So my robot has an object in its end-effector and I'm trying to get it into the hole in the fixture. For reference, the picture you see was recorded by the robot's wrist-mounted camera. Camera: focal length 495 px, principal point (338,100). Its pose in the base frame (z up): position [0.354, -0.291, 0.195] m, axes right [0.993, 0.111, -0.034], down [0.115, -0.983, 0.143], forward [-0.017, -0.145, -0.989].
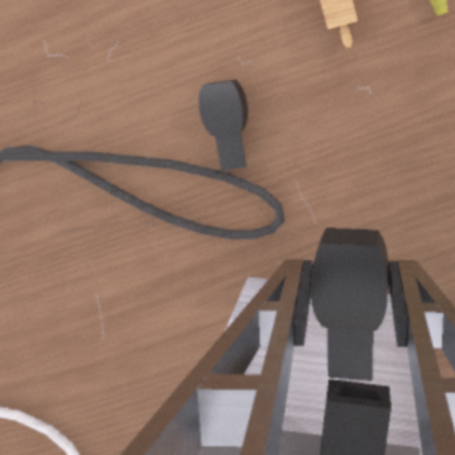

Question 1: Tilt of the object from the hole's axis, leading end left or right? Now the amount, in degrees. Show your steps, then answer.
Leading end at (350,374)
30 mm back along its center line: (350,256)
If it were straight, that would be at (366,252)
The difference has a component of 14.6 px left
At about 4.57 px/mm, that's 14.6 / 4.57 = 3.2 mm
Its tail end leans asin(3.2 / 30) = 6° that way, so its leading end points right
So: Right, 6°
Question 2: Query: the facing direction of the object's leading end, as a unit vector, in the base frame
[0.11, -0.99, -0.07]
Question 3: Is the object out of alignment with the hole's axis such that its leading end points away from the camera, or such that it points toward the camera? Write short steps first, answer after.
If it were straight, the object would be seen about 53° from end-on
It's seen about 49° from end-on
Its tail end leans 53 - 49 = 4° toward the camera, so its leading end points away from the camera
So: Away
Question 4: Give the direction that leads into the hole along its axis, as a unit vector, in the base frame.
[0.00, -1.00, 0.00]
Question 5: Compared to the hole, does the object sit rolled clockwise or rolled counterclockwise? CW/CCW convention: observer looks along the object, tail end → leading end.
Clockwise
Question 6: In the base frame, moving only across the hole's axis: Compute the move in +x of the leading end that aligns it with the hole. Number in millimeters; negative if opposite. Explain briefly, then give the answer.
Move right ≈ 2.5 mm, along [1.00, 0.00, 0.09]
Move away from the camera ≈ 0.1 mm, along [0.09, 0.00, -1.00]
x: 2.5 × 1.0 + 0.1 × 0.09 = 2.5 mm
So: 2.5
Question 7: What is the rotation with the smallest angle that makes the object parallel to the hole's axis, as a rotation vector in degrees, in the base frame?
[-4, 0, -7]
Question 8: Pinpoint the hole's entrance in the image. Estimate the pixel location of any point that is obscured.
(359,393)
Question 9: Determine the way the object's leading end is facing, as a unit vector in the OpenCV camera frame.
[0.00, 0.98, 0.21]
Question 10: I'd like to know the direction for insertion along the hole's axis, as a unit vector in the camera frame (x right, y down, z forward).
[-0.11, 0.98, 0.15]
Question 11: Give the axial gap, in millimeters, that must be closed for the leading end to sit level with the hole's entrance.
4.3 mm
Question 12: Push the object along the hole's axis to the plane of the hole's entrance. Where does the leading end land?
(348,391)
